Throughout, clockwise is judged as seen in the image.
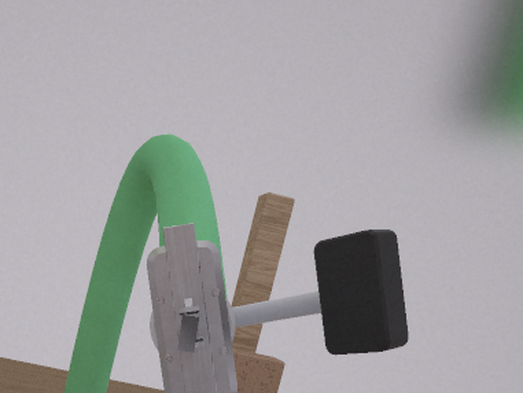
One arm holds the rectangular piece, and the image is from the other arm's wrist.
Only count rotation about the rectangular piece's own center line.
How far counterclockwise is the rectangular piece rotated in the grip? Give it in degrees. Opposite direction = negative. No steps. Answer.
-16.2

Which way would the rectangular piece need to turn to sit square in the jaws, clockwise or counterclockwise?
counterclockwise
